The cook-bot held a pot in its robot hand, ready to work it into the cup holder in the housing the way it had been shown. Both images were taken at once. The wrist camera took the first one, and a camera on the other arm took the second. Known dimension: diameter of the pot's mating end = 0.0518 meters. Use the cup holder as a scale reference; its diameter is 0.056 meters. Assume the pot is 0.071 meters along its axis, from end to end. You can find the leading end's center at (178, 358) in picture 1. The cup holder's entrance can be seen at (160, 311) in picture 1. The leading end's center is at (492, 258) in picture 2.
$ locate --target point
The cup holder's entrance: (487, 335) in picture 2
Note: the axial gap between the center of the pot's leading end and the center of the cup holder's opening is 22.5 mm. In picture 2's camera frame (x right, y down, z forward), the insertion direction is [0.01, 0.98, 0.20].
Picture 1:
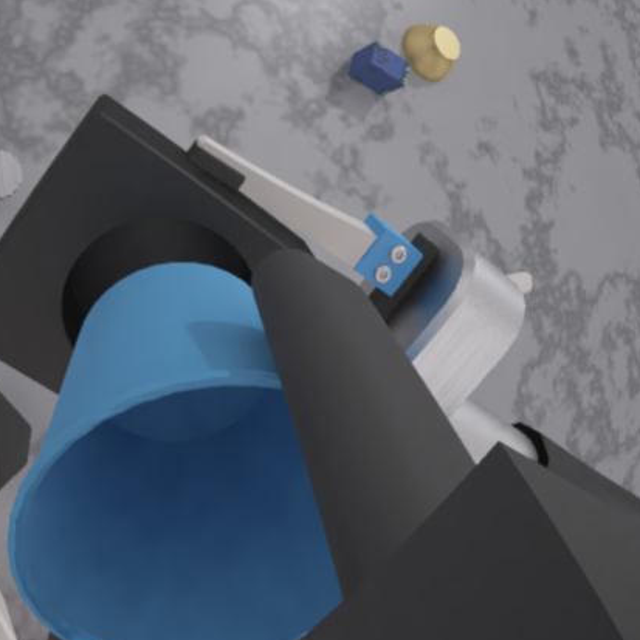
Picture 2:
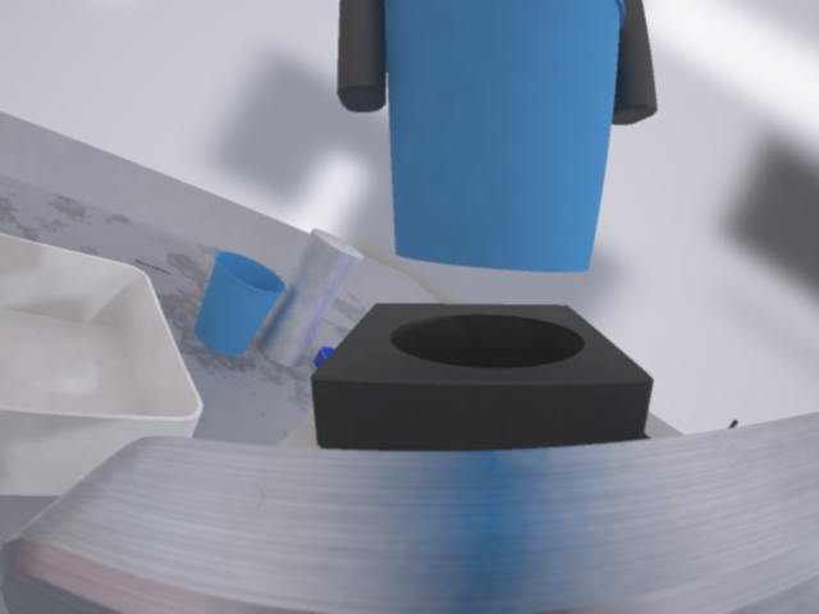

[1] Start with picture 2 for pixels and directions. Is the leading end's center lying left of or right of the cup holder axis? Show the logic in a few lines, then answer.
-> Leading end at (492, 258), cup holder at (487, 335)
Gap along the axis ≈ 22.5 mm
Pushed straight in, it lands at (490, 340)
Its miss has a component of 2.9 px right
Scale that way ≈ 3.53 px/mm
Offset = 2.9 / 3.53 = 0.8 mm
=> Right
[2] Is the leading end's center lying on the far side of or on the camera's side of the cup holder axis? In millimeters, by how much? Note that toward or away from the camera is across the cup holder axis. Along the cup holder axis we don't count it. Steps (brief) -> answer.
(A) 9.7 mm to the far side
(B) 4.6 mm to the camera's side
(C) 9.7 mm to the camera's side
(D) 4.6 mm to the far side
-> Picture 2: leading end at (492, 258), cup holder at (487, 335)
Picture 1: leading end at (178, 358), cup holder at (160, 311)
Let g be the gap along the axis, d the offset away from picture 2's camera, and s the offset to the right in picture 2
s ≈ 0.8 mm
In picture 2 it looks 20.5 mm out along the axis: 0.96 g + 0.26 d = 20.5
In picture 1 it looks 12.4 mm out along the axis: 0.44 g - 0.64 d - 0.62 s = 12.4
Solving: g = 22.6 mm, d = -4.6 mm
=> B
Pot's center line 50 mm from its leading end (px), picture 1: (202, 480)
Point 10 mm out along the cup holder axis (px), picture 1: (161, 327)
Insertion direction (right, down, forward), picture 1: [-0.04, -0.46, 0.89]
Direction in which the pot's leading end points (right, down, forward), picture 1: [-0.07, -0.42, 0.91]
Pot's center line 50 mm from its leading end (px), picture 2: (501, 77)
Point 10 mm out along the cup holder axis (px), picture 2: (488, 301)
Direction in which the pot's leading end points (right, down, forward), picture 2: [-0.05, 0.98, 0.20]
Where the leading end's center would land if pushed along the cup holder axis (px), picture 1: (173, 318)
